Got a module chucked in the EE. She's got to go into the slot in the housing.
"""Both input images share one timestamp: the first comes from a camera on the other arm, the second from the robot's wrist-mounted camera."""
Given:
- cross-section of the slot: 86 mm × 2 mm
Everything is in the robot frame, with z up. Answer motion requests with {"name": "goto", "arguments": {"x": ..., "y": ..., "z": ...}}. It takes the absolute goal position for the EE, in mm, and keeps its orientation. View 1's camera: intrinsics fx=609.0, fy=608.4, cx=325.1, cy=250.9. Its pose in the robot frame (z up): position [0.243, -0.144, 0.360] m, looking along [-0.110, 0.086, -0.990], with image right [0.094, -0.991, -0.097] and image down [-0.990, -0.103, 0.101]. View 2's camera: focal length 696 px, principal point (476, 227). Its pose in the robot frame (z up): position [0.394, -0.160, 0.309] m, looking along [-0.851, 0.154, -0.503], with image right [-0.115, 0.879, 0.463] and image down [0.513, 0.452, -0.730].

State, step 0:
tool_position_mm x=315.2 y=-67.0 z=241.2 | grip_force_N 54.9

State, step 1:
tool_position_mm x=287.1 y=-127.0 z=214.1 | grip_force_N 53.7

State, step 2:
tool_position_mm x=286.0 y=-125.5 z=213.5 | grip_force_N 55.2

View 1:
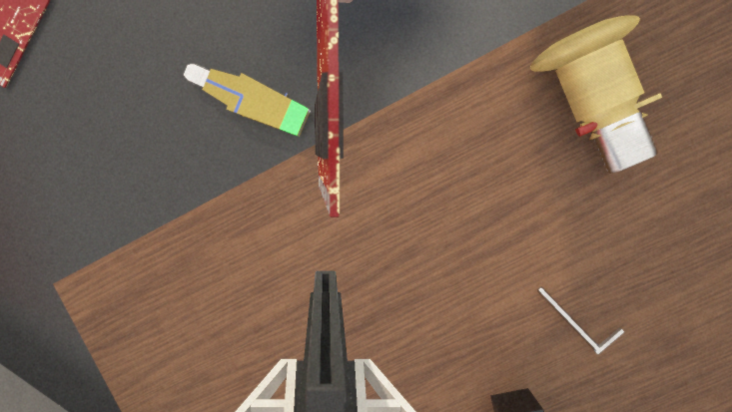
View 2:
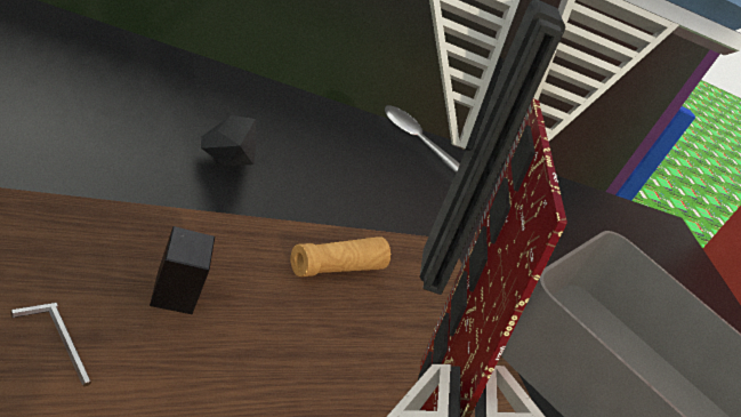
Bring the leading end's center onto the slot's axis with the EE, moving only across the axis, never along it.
{"name": "goto", "arguments": {"x": 285.4, "y": -126.4, "z": 222.5}}
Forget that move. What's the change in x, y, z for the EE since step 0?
x=-29.2 y=-58.5 z=-27.7
